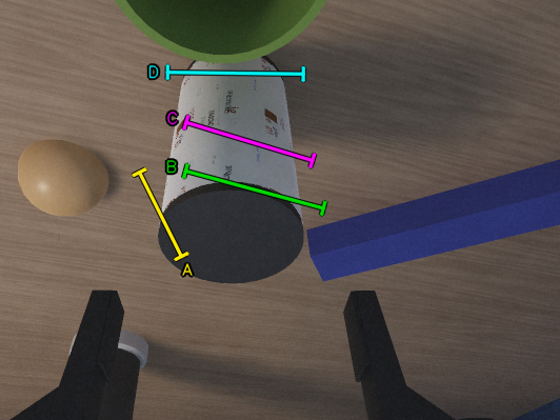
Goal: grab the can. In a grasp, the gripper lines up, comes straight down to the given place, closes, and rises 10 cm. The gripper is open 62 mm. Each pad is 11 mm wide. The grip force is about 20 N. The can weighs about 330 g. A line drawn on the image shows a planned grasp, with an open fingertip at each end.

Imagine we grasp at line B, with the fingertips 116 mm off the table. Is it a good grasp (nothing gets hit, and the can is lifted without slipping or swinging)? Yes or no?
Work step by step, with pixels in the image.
Open fingertips: (185, 170) and (323, 208)
Way in: clear.
The fingers overlap it by 6 mm from their tips.
They meet a corner or a slope.
That's too steep for friction to hold.
Answer: No
